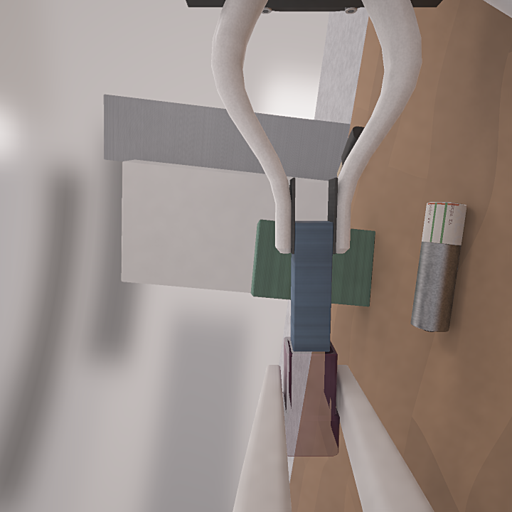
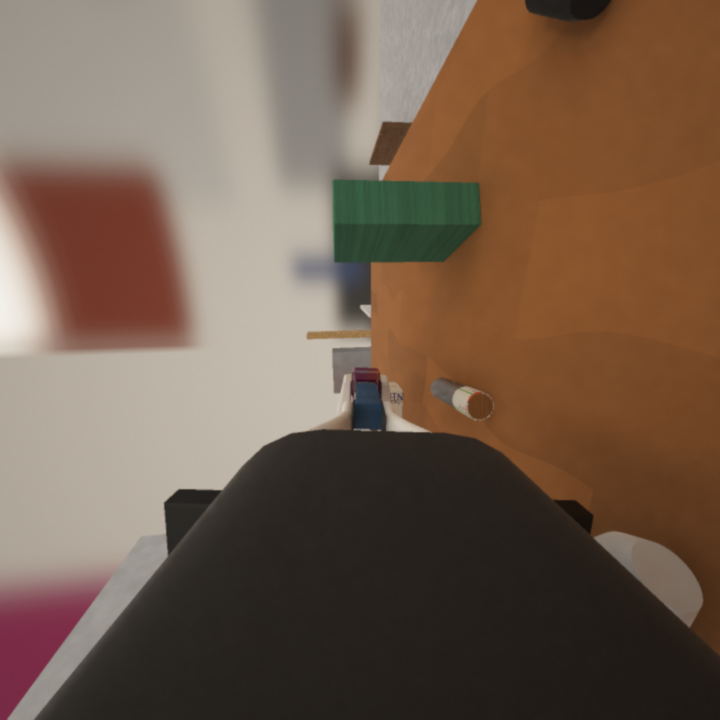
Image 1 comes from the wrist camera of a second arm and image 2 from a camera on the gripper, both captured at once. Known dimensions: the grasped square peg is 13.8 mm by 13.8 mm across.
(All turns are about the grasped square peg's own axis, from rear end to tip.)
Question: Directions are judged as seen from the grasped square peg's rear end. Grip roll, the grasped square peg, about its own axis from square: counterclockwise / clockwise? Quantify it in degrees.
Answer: 0.0 degrees

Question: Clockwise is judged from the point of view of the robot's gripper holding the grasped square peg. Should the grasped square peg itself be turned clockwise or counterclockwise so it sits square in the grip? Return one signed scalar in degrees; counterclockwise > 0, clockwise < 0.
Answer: 0.0
